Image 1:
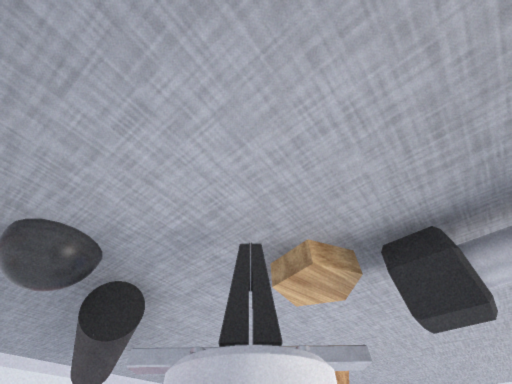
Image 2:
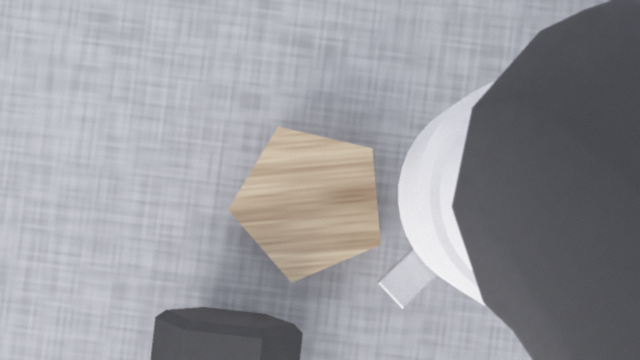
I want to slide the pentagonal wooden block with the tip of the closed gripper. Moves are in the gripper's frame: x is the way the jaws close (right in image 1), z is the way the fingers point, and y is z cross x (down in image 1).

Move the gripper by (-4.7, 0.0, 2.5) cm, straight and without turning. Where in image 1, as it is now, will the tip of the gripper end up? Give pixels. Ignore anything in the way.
(176, 214)

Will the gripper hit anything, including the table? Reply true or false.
true
